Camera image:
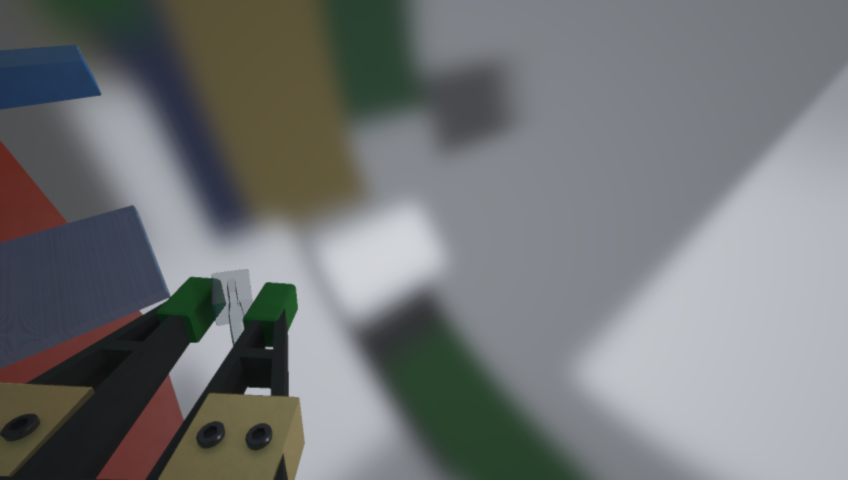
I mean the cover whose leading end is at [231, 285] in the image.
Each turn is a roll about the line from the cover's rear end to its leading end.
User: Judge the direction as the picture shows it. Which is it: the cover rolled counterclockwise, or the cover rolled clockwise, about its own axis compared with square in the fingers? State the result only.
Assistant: Counterclockwise
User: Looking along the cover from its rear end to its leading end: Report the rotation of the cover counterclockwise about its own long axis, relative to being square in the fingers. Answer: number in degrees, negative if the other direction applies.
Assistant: -25
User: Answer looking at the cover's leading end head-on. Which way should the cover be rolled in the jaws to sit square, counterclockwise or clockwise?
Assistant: Clockwise
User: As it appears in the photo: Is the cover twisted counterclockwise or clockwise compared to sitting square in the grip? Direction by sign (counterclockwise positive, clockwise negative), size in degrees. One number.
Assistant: 25
